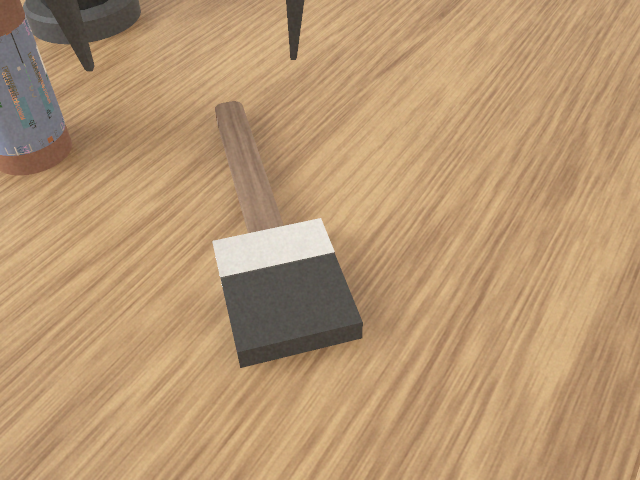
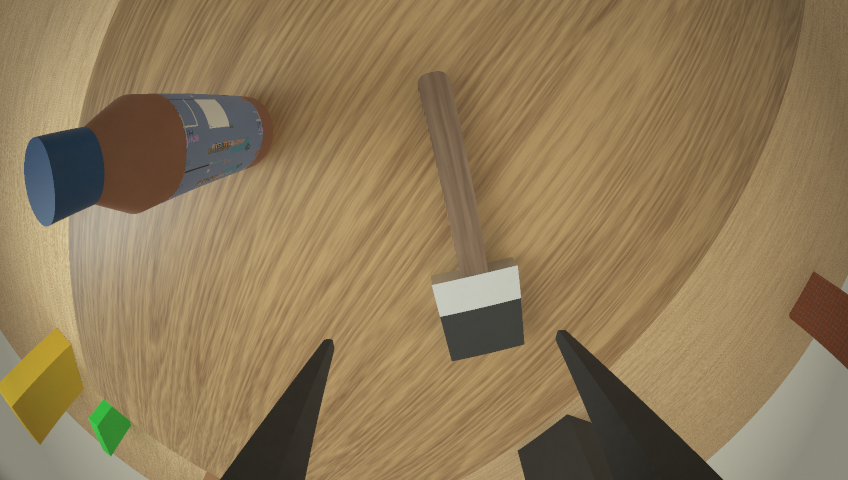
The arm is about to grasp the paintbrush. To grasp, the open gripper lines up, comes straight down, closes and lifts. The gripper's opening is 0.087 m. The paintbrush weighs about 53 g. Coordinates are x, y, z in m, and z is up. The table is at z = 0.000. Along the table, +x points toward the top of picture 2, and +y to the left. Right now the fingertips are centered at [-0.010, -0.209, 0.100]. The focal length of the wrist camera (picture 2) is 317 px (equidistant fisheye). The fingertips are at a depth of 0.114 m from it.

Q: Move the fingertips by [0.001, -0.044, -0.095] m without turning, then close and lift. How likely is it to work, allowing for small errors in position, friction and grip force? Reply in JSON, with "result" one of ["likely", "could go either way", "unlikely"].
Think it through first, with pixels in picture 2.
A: Open fingertips: [436, 245] and [562, 242]
Their height above the table: 0.005 m
Way in: clear.
The fingers overlap it by 0.007 m from their tips.
Width at the pads: 0.018 m
Once gripped, the pads press on it head-on.
Weight: about 53 g
Center of mass: [472, 267], 0.016 m horizontally from the middle of where it's gripped
The pads can hold that.
Answer: {"result": "likely"}

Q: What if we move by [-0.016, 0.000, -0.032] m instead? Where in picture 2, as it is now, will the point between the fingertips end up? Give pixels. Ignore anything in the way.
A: [441, 326]

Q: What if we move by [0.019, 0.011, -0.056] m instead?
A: [417, 240]

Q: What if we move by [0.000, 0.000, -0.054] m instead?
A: [439, 275]

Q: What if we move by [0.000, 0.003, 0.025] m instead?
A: [446, 394]
